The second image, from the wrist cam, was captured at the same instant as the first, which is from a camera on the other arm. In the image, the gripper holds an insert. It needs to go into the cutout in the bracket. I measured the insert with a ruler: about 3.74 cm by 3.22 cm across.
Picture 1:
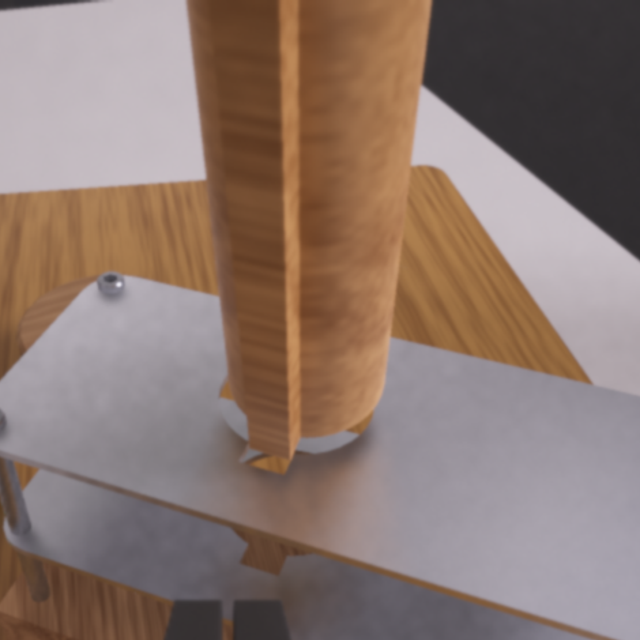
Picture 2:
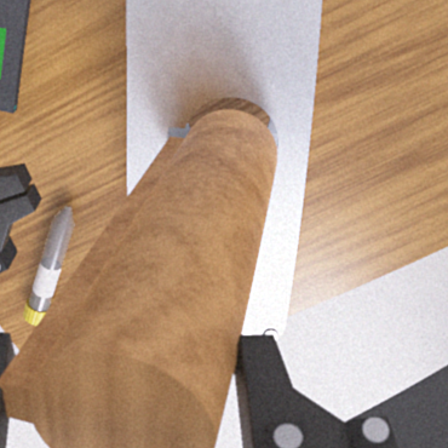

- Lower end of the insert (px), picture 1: (306,375)
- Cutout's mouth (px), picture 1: (296,397)
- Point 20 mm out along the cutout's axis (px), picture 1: (301,322)
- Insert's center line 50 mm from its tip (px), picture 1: (307,170)
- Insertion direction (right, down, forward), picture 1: [-0.02, 0.72, 0.69]
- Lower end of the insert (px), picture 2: (230,155)
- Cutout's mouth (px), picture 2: (230,143)
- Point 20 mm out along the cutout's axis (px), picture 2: (231,165)
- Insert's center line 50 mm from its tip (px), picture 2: (204,220)
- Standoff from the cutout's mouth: 6.9 mm
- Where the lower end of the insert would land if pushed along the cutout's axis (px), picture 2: (230,148)
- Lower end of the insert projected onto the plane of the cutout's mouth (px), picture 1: (304,399)

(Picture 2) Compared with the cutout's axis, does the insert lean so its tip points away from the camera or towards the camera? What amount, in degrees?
Away, 1 deg

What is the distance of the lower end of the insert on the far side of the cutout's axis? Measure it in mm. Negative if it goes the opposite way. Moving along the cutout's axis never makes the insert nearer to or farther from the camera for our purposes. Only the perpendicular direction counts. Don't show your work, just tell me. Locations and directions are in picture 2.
1.7

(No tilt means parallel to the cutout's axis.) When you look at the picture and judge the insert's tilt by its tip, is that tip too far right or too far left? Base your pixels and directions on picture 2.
The tip is too far right.

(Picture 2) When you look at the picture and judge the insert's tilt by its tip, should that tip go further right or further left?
The tip should go further left.

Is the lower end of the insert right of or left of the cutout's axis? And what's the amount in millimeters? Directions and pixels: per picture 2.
Left, 0.2 mm

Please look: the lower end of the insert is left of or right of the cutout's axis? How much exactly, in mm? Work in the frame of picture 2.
Left, 0.2 mm

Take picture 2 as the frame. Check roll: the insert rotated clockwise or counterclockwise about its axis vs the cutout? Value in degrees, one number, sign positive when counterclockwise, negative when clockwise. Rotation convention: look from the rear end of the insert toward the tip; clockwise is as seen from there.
-1

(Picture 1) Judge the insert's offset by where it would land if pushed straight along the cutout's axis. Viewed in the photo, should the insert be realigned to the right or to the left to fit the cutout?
Left

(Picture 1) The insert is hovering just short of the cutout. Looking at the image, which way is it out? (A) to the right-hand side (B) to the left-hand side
A

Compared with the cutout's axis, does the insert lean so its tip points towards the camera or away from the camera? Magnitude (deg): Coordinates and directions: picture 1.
Away, 9 deg

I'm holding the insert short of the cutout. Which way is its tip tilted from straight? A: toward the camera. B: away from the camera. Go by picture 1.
B
